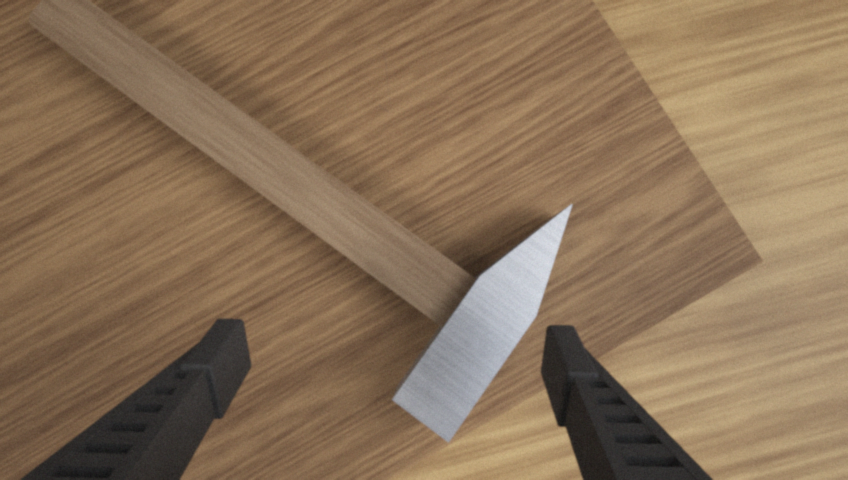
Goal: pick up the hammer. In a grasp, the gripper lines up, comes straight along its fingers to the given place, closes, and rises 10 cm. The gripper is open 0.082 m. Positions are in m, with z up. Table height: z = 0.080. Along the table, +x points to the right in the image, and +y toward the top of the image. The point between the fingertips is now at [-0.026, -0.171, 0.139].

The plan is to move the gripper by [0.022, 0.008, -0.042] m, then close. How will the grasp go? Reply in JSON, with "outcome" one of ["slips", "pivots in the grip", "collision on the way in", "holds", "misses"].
{"outcome": "slips"}

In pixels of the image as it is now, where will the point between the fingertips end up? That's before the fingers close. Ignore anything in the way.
[462, 311]

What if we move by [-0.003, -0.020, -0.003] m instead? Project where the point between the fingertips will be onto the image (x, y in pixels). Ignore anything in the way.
[386, 416]

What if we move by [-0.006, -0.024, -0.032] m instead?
[383, 407]
